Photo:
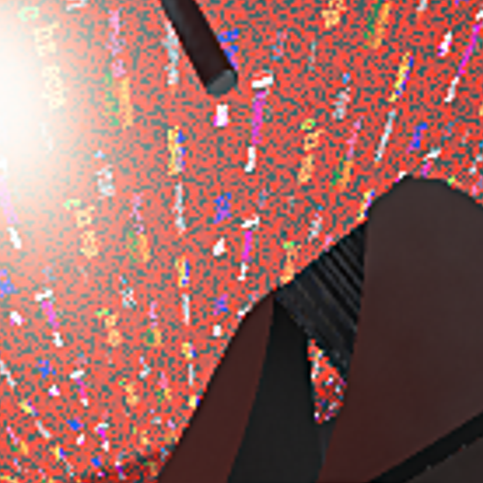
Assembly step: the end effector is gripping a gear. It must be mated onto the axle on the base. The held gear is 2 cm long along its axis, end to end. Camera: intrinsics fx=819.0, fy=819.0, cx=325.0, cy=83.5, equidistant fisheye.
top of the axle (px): (223, 86)
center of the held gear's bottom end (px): (330, 249)
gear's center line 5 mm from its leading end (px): (353, 278)
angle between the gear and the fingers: 57°
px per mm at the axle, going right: 6.7
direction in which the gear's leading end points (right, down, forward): [-0.62, -0.76, 0.20]
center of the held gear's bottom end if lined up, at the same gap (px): (309, 242)
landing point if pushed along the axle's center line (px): (244, 98)
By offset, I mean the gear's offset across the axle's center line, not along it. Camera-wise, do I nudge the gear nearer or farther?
nearer
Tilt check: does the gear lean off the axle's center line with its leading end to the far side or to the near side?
near side
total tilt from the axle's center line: 22°
